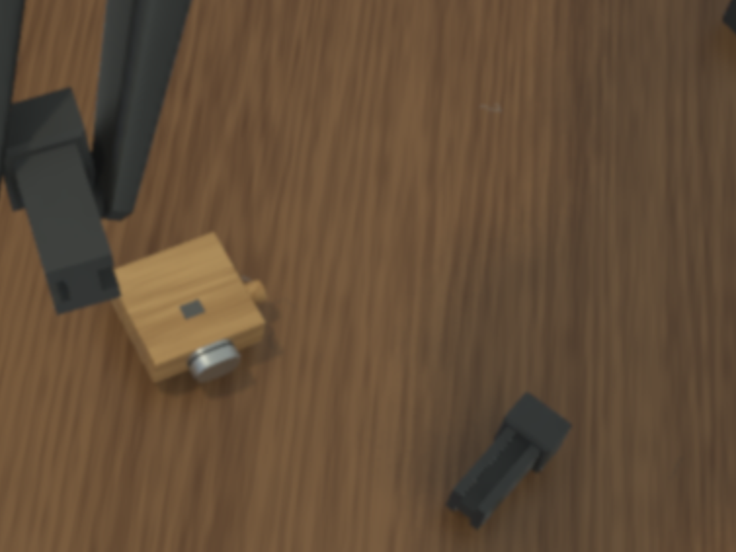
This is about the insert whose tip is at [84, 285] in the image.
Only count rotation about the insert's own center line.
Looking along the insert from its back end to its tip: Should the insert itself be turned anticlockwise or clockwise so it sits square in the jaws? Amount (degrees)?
29.4 deg anticlockwise

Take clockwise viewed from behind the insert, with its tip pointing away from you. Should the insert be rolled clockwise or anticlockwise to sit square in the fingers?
anticlockwise

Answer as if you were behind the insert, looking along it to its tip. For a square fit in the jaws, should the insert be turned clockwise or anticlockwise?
anticlockwise

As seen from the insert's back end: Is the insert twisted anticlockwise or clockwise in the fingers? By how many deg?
29.4 deg clockwise
